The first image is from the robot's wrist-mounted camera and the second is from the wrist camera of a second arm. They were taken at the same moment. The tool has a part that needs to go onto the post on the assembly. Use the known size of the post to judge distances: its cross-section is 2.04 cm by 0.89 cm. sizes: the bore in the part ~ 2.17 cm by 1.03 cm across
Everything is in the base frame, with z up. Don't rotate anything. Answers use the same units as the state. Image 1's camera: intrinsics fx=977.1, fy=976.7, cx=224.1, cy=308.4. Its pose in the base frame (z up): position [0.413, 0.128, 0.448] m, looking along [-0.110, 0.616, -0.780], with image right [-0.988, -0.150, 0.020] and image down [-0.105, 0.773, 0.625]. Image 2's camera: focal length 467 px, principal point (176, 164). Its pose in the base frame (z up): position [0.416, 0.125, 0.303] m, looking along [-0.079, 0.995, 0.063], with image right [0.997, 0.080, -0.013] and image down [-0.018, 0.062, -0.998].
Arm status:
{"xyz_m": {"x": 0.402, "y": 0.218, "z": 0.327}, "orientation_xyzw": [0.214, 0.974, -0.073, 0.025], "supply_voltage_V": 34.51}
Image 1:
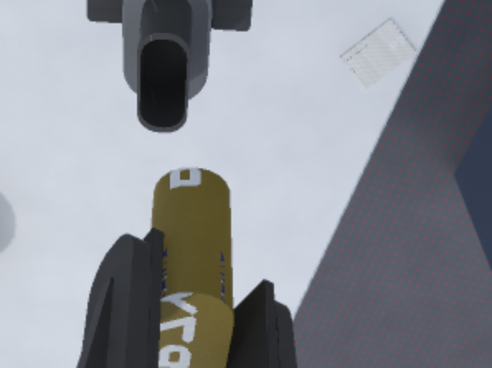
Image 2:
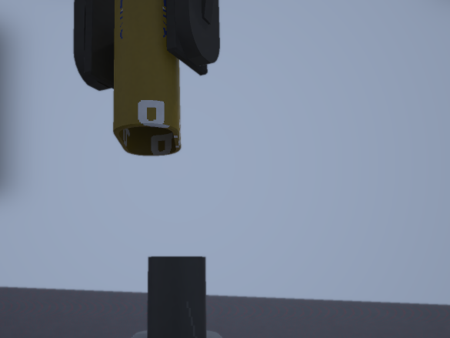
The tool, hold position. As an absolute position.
{"x": 0.402, "y": 0.218, "z": 0.327}

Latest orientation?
[0.214, 0.974, -0.073, 0.025]
